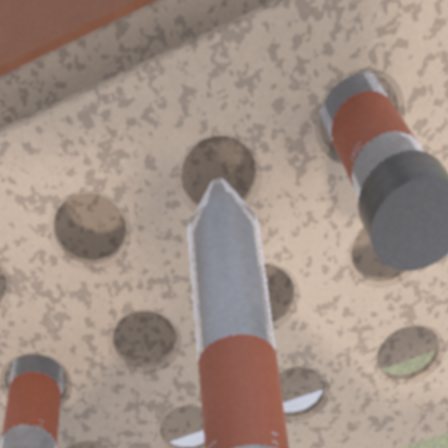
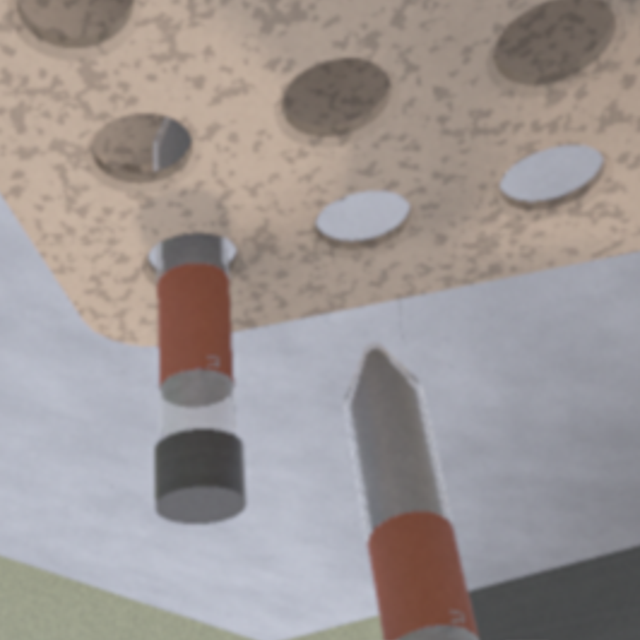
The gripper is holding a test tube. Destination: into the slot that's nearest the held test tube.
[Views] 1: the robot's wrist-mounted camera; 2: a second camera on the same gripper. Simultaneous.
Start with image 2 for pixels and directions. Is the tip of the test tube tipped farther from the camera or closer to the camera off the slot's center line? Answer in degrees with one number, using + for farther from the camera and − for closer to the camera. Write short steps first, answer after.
If it were straight, the test tube would be seen about 60° from end-on
It's seen about 44° from end-on
Its back end leans 60 - 44 = 16° closer to the camera, so its tip points farther from the camera
Final answer: +16

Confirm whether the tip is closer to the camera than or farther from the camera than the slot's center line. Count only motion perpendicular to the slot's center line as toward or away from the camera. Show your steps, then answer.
Image 2: tip at [373, 349], slot at [363, 226]
Image 1: tip at [218, 185], slot at [219, 178]
Let g be the gap along the axis, d the offset away from image 2's camera, and s the offset to the right in image 2
s ≈ 0.0 mm
In image 2 it looks 15.1 mm out along the axis: 0.81 g + 0.58 d = 15.1
In image 1 it looks 0.9 mm out along the axis: 0.39 g - 0.92 d + 0.05 s = 0.9
Solving: g = 14.8 mm, d = 5.3 mm
Final answer: Farther

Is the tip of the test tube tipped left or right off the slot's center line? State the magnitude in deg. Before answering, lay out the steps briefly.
Tip at [373, 349]
30 mm back along its center line: [408, 530]
If it were straight, that would be at [390, 567]
The difference has a component of 20.4 px right
At about 8.72 px/mm, that's 20.4 / 8.72 = 2.3 mm
Its back end leans asin(2.3 / 30) = 4° that way, so its tip points left
Final answer: 4° left

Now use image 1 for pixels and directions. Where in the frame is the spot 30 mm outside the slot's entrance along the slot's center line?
[238, 272]

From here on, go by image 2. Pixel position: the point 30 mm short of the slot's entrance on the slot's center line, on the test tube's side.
[380, 438]

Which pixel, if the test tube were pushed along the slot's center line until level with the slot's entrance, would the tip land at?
[365, 250]

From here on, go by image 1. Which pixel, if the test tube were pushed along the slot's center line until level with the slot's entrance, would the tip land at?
[210, 144]

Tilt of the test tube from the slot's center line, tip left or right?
Right

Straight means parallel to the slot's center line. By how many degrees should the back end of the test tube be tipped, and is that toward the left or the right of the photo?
3°, toward the right.
